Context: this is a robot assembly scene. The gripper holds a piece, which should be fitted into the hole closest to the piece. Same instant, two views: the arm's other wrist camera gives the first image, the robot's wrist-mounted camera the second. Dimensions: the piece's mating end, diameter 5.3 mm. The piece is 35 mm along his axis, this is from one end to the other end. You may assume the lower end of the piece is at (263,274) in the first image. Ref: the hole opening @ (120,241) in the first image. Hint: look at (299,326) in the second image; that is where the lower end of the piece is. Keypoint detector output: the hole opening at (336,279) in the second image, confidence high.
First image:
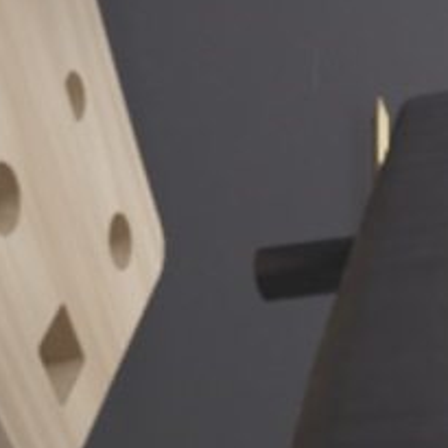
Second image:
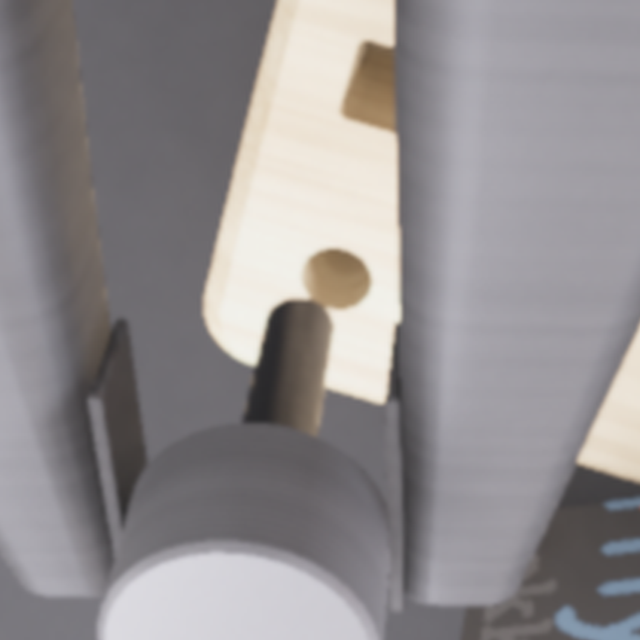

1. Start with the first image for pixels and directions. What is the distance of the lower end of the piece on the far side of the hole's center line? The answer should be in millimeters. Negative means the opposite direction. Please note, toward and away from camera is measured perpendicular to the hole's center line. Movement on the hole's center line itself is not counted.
-3.4

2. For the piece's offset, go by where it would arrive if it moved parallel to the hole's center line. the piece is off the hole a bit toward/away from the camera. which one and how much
toward, 3.4 mm

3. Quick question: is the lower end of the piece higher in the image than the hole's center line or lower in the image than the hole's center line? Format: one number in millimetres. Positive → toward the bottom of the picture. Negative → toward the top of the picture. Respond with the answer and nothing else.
3.9

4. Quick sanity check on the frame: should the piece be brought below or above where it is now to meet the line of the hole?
Above
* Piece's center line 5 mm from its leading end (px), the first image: (312,268)
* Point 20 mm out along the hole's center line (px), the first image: (306,233)
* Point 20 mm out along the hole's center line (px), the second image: (291,410)
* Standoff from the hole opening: 16.4 mm
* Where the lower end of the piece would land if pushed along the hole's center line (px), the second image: (336,225)
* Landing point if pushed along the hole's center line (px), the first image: (109,279)
